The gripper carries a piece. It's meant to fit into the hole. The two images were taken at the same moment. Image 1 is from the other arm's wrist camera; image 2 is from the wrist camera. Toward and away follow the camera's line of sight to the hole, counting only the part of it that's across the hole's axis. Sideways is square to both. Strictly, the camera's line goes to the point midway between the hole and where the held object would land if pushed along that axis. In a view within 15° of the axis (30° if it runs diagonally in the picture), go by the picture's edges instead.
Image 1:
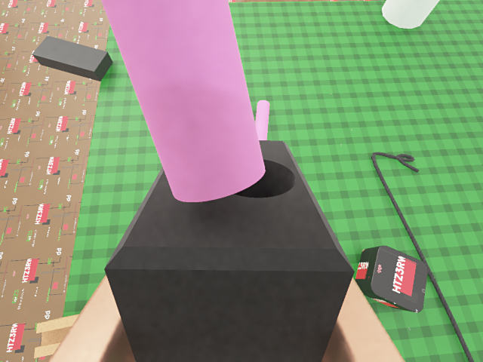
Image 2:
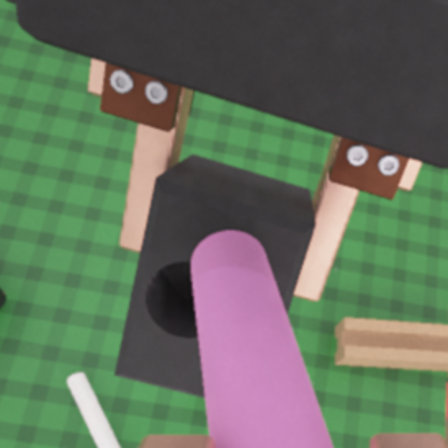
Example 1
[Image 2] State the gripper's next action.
Tilt the piece's rear end 16.3° left and 6.6° to the near side, pivoting on its tip. Move the piece 5.7 mm left and 15.4 mm to the far side. Then guide it straight in.
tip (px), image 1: (218, 179)
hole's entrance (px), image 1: (253, 175)
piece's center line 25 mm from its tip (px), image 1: (173, 25)
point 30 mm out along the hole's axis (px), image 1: (263, 34)
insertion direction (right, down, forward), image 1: [-0.02, 0.88, 0.48]
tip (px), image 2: (229, 264)
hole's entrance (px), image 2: (186, 301)
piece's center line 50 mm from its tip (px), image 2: (267, 432)
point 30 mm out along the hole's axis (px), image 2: (158, 358)
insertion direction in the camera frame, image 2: [-0.01, -0.34, 0.94]
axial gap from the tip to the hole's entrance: 6.8 mm
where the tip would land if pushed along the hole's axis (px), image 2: (232, 255)
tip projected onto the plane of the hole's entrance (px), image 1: (219, 209)
